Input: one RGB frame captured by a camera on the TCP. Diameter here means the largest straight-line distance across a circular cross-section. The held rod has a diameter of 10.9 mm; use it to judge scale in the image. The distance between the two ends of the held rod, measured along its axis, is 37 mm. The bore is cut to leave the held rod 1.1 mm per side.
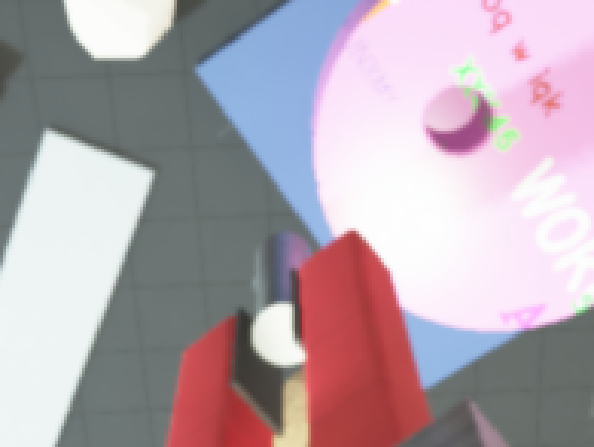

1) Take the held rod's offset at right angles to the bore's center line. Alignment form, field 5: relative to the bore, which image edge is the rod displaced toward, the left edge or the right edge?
Left edge
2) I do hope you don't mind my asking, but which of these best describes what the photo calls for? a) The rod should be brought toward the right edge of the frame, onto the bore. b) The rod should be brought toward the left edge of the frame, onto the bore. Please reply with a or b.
a
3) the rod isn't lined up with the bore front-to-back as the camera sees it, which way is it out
back, away from the camera
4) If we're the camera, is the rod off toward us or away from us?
away from us
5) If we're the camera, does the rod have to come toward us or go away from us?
toward us
